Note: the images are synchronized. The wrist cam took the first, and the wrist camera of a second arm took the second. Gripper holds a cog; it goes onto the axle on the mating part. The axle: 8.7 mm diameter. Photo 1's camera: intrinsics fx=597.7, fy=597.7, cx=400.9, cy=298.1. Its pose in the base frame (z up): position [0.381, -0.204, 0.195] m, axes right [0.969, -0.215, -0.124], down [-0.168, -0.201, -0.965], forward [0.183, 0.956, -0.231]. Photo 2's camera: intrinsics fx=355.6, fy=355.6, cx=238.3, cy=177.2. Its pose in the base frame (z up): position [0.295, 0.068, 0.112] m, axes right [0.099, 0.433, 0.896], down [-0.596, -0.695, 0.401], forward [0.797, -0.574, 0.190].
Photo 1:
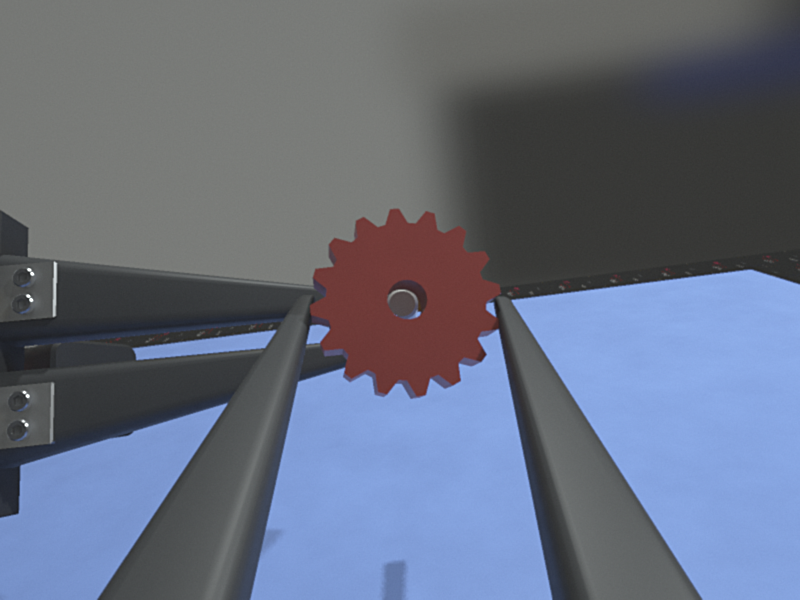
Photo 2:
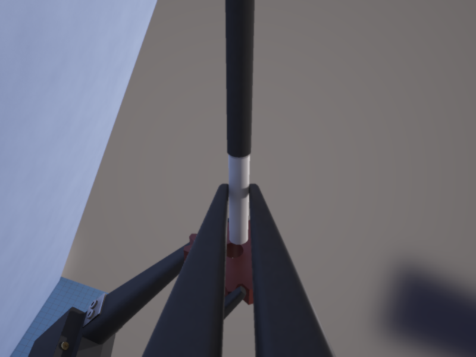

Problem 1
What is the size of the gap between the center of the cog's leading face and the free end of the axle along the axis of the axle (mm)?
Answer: 6.0 mm
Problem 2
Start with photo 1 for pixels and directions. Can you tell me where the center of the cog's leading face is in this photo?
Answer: (402, 308)
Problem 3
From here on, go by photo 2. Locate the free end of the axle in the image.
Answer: (238, 239)
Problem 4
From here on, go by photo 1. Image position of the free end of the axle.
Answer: (402, 303)
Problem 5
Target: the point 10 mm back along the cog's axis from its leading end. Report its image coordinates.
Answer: (407, 299)
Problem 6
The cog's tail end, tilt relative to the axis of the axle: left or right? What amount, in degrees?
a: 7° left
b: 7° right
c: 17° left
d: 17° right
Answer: b
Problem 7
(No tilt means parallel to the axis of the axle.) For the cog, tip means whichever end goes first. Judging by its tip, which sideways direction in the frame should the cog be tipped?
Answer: Right
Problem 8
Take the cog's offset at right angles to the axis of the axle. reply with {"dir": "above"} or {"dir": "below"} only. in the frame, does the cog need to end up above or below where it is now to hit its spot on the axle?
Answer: {"dir": "above"}
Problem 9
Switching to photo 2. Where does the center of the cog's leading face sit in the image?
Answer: (233, 250)
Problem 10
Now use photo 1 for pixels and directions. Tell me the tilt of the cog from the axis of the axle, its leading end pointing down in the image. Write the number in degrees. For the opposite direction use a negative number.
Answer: 0
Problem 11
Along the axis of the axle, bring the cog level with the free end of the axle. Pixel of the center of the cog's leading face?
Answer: (402, 312)
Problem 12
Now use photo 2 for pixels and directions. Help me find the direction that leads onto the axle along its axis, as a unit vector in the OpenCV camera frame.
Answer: [0.01, -0.88, -0.48]
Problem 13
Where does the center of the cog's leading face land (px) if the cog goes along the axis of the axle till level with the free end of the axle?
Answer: (233, 240)
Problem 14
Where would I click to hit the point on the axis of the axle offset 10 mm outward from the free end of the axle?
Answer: (238, 256)
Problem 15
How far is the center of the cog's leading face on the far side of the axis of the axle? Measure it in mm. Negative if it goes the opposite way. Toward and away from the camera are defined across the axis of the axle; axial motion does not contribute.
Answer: -0.3
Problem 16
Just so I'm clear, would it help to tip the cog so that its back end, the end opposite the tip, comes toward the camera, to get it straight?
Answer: Yes
